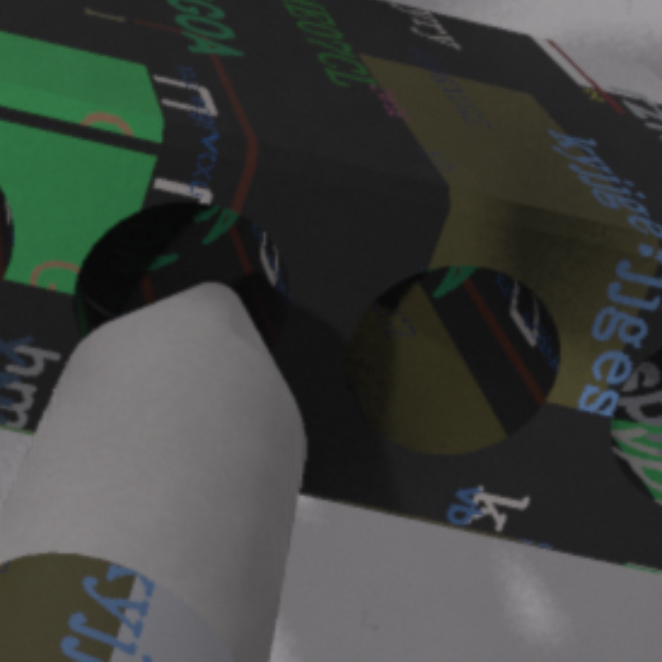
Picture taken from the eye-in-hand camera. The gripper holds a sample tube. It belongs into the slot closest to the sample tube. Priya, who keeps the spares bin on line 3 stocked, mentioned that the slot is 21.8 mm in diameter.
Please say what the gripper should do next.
Swing the sample tube's tail end 19° right and 7° away from the camera, pivoting on its tip. Shift the sample tube 2.9 mm left and 1.6 mm away from the camera. Then slide it straight in.
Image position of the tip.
(215, 307)
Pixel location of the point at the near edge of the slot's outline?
(152, 206)
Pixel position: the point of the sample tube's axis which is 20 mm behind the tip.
(176, 433)
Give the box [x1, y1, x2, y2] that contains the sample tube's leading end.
[188, 282, 242, 332]
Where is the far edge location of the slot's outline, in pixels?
(210, 390)
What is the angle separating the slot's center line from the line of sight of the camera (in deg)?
34°
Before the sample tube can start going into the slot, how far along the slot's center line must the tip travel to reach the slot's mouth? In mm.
5.1 mm
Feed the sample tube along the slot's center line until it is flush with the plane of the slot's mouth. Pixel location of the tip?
(205, 278)
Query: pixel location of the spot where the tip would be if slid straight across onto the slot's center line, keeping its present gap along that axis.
(190, 329)
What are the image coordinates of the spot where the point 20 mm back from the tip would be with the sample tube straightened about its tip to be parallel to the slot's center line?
(260, 444)
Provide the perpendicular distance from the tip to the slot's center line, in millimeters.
3.3 mm
